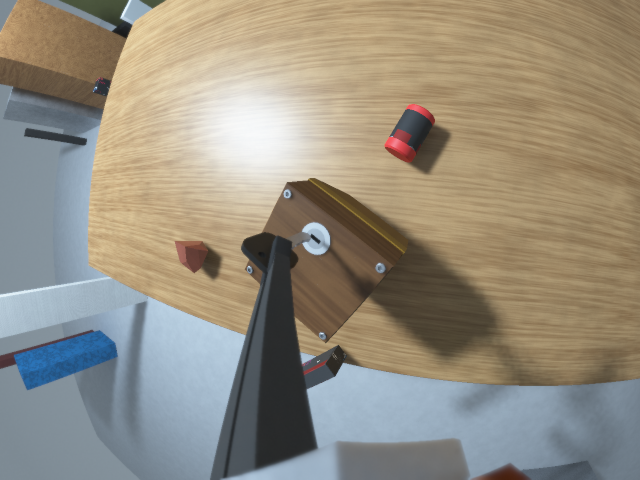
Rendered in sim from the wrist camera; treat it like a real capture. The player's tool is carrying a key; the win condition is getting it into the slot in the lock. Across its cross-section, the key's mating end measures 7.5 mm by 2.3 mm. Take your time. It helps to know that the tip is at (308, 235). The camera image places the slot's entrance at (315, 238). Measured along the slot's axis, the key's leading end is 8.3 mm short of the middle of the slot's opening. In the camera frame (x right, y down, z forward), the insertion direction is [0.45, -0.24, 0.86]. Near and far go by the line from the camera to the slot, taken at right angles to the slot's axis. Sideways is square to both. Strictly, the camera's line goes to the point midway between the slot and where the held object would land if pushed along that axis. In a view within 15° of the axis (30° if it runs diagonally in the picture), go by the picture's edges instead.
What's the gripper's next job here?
Shift the key 3.6 mm toward the bottom of the picture and 1.5 mm further from the camera. Then push it straight in.
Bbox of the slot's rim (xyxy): [309, 233, 321, 244]
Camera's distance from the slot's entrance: 17.0 cm
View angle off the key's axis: 33°
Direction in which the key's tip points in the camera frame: [0.45, -0.24, 0.86]
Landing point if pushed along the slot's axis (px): (314, 232)
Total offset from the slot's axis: 3.9 mm
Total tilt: 0°
